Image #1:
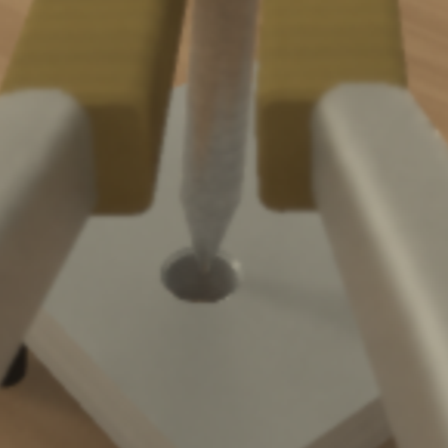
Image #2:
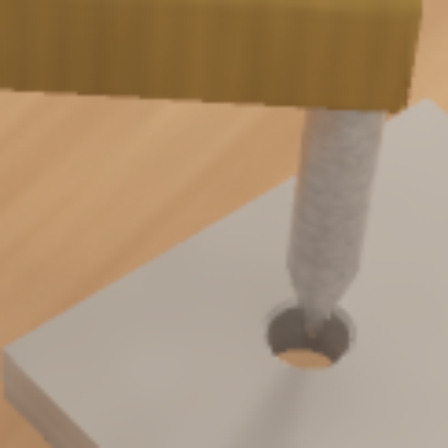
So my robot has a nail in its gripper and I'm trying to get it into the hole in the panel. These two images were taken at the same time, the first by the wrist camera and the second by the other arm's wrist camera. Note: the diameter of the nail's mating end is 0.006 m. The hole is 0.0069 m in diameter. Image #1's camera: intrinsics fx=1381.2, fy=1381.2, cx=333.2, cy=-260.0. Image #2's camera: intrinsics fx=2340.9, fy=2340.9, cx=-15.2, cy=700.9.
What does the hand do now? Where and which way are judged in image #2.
It's lined up and straight, so push it straight in.
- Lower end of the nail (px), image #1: [204, 270]
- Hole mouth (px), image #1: [201, 273]
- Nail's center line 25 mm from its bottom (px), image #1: [222, 45]
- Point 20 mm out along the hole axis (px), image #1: [215, 96]
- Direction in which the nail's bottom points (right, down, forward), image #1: [-0.10, 0.94, 0.33]
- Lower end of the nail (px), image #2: [312, 333]
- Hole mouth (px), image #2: [308, 333]
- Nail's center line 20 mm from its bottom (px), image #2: [337, 161]
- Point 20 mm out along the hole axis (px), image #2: [333, 160]
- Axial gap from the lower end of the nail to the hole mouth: 0.2 mm
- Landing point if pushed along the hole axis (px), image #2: [312, 335]
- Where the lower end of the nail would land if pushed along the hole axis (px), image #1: [203, 271]
